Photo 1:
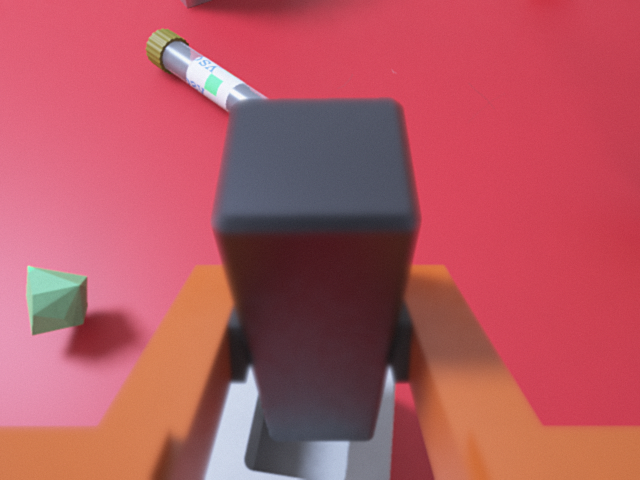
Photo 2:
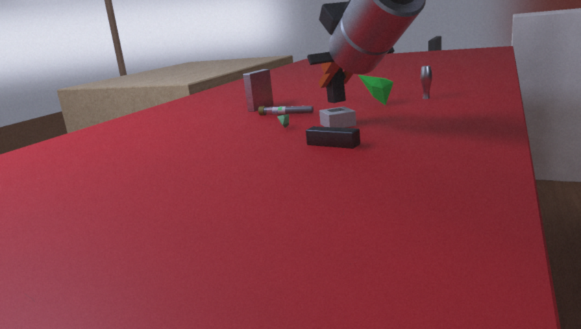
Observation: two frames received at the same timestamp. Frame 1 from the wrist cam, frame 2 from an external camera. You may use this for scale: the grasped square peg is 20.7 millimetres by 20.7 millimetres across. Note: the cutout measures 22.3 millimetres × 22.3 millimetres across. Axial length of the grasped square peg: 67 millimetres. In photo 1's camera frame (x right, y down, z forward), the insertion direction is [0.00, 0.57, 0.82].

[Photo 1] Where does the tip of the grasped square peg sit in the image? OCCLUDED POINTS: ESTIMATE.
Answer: (321, 392)

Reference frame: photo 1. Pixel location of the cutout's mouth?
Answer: (301, 424)

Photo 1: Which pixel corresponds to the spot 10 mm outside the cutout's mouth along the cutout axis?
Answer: (300, 410)

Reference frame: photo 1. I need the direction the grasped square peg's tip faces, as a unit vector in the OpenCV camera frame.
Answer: [0.01, 0.62, 0.78]

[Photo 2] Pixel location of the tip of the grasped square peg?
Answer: (336, 101)

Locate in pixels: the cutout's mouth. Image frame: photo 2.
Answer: (335, 110)

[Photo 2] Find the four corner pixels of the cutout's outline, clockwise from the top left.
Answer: (326, 109), (340, 107), (345, 110), (331, 112)

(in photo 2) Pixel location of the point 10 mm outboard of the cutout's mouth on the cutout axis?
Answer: (335, 103)

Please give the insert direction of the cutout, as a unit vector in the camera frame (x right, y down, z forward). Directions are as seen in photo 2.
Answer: [0.10, 0.95, 0.30]

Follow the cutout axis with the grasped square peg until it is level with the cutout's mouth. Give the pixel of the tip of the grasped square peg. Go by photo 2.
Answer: (337, 109)

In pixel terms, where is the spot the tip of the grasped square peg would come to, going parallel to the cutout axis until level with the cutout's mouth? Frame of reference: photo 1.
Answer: (321, 408)

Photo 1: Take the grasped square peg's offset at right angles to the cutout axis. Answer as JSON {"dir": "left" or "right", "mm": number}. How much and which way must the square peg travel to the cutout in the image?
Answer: {"dir": "left", "mm": 4.7}

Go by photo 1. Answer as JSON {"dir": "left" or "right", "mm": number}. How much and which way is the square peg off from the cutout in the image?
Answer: {"dir": "right", "mm": 4.7}

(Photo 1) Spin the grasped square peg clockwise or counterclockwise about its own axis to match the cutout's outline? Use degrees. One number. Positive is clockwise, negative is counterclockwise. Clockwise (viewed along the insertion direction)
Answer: 8

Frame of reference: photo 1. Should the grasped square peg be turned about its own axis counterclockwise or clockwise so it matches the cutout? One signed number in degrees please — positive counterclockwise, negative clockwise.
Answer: -8

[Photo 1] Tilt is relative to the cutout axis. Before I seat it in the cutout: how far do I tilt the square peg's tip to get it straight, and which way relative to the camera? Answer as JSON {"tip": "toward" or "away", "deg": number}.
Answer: {"tip": "away", "deg": 4}

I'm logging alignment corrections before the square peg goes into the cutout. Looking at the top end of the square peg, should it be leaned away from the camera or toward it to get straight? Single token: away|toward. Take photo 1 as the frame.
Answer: toward

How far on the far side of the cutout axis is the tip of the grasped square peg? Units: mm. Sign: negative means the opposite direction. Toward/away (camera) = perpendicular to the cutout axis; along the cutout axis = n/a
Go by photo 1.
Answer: 3.2

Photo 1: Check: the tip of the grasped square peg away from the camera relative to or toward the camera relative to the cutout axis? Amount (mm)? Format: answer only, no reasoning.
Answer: Away, 3.2 mm

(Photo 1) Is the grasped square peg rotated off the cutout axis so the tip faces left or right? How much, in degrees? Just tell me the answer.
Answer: Right, 1 deg

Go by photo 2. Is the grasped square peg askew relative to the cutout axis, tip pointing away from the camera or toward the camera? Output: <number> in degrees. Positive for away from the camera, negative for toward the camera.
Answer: -3

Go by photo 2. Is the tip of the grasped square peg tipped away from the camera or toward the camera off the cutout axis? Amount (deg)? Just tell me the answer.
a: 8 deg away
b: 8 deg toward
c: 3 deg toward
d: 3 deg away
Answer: c
